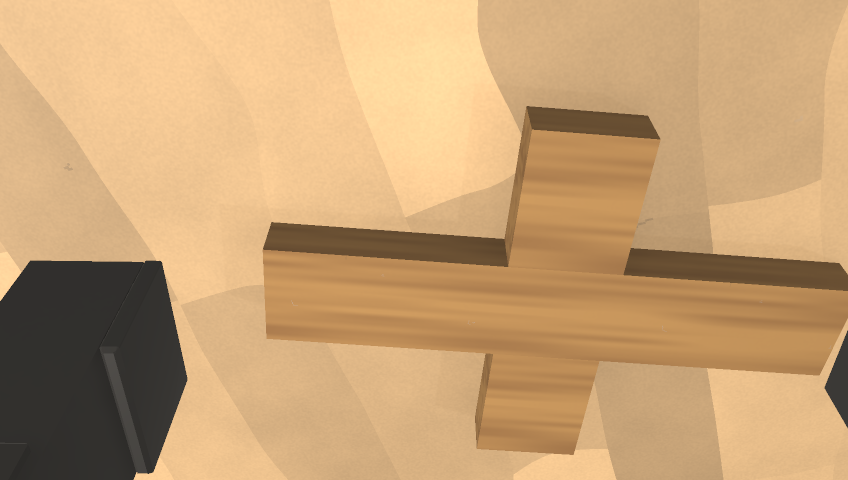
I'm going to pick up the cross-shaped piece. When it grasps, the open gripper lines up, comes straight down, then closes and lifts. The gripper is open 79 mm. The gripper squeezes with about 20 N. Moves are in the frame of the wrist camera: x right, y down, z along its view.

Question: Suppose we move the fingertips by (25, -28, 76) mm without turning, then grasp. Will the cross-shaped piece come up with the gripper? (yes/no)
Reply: yes

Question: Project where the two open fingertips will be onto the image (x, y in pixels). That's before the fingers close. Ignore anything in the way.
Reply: (405, 155) and (771, 159)

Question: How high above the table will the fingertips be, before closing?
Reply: 4 mm
